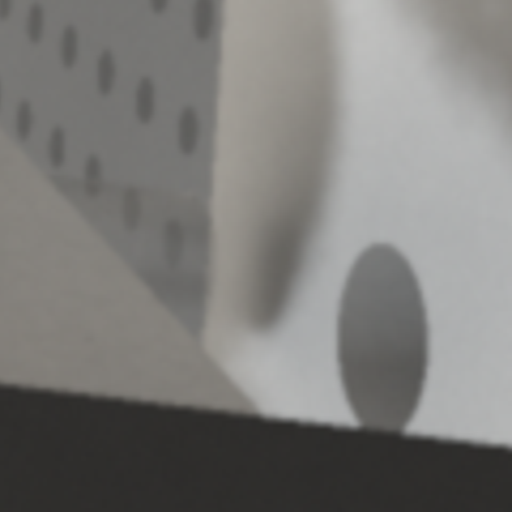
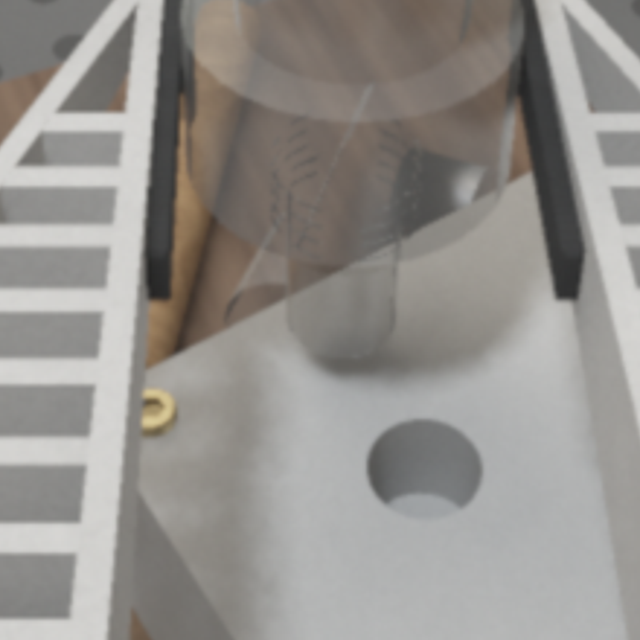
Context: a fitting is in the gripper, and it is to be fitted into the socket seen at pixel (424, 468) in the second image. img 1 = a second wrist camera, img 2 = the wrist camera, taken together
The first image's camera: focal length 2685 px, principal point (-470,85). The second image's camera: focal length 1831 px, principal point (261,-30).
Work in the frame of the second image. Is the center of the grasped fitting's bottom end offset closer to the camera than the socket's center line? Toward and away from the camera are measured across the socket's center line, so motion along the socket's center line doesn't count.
No
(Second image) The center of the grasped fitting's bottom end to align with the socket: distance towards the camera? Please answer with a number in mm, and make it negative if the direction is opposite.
14
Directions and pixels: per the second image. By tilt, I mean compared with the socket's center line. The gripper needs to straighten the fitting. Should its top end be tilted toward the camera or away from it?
toward
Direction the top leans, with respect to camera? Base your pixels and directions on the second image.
Away from the camera.
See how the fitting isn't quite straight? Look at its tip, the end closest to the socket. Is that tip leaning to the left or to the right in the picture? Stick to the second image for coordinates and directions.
Left
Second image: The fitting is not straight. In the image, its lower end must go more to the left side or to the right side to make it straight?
right
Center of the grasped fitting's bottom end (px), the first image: (185,280)
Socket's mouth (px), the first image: (381,340)
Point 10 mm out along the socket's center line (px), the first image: (223,338)
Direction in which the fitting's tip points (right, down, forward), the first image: [0.99, 0.13, 0.09]
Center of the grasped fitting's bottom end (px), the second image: (340,319)
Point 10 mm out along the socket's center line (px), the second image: (426,410)
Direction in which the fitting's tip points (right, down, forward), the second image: [0.00, 0.81, 0.58]
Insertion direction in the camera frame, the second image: [0.04, 0.75, 0.67]
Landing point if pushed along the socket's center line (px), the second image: (341,350)
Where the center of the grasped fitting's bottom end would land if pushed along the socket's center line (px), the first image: (264,281)
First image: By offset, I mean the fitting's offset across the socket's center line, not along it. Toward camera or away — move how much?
16 mm toward the camera.
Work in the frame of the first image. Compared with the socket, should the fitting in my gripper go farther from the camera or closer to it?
It should go closer to the camera.
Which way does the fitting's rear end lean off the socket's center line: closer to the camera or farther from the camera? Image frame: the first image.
Farther
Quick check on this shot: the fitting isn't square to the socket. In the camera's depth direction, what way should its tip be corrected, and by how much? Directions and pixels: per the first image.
Away from the camera, 3.2°
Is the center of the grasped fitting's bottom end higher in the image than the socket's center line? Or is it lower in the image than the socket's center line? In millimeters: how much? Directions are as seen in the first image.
4 mm higher
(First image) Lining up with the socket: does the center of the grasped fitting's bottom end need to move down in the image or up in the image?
Down
